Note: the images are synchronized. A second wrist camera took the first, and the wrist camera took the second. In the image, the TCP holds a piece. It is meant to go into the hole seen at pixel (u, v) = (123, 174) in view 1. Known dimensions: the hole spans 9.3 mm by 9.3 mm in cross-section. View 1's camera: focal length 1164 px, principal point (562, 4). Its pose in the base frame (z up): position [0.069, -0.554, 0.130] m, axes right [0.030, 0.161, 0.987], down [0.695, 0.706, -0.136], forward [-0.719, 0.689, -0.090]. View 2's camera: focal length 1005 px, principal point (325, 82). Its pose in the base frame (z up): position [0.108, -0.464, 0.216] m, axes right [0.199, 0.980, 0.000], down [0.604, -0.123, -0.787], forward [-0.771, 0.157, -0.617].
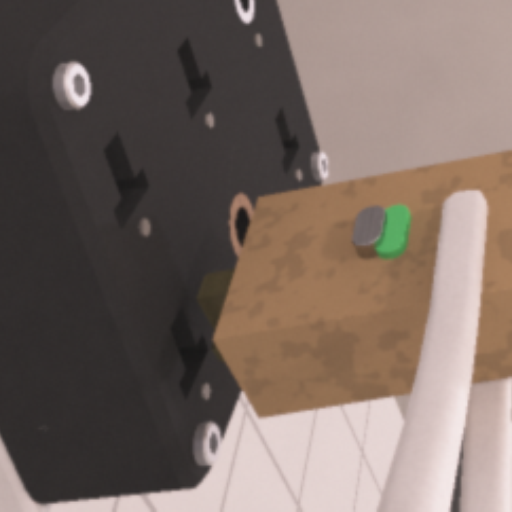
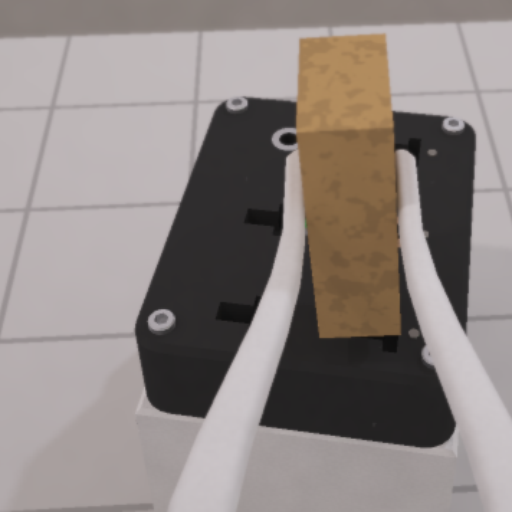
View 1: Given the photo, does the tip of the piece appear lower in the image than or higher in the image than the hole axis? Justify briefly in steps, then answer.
Tip at (213, 311), hole at (123, 174)
Gap along the axis ≈ 3.7 mm
Pushed straight in, it lands at (185, 314)
Its miss has a component of 146.1 px down in the image
Scale that way ≈ 8.41 px/mm
Offset = 146.1 / 8.41 = 17.4 mm
So: lower
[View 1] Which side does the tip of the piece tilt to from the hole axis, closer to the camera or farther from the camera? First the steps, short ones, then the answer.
If it were straight, the piece would be seen about 67° from end-on
It's seen about 64° from end-on
Its tail end leans 67 - 64 = 3° closer to the camera, so its tip points farther from the camera
So: farther
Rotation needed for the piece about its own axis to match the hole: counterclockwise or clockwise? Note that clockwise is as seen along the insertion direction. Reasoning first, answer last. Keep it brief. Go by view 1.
Across its tip, its midline runs from (200, 287) to (226, 333)
Matched to the hole, that would run from (202, 284) to (225, 337)
So it's rolled about 9° counterclockwise
So: clockwise
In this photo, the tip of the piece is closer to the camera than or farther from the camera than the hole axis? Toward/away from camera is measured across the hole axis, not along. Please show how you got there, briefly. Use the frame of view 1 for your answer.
View 1: tip at (213, 311), hole at (123, 174)
View 2: tip at (359, 305), hole at (241, 313)
Let g be the gap along the axis, d the offset away from view 1's camera, and s the offset downward in view 1
s ≈ 17.4 mm
In view 1 it looks 9.1 mm out along the axis: 0.89 g + 0.45 d - 0.03 s = 9.1
In view 2 it looks 22.0 mm across the axis (right is positive): 0.76 d + 0.66 s = 22.0
Solving: g = 3.8 mm, d = 13.8 mm
So: farther
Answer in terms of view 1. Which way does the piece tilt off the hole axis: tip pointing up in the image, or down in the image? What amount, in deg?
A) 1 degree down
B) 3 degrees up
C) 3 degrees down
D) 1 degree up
C
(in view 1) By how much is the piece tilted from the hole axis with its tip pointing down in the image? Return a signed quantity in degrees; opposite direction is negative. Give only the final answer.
+3
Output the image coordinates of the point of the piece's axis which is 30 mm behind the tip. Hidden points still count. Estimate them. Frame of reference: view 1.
(444, 270)
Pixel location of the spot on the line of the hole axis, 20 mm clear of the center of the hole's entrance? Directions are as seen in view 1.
(289, 153)
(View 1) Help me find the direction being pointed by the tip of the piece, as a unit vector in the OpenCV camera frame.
[-0.97, 0.20, 0.12]
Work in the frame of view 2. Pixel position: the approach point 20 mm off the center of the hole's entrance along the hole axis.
(235, 240)
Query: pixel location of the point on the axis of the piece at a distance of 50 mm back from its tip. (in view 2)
(344, 95)
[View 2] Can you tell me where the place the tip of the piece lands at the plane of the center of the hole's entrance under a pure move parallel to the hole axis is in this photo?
(359, 317)
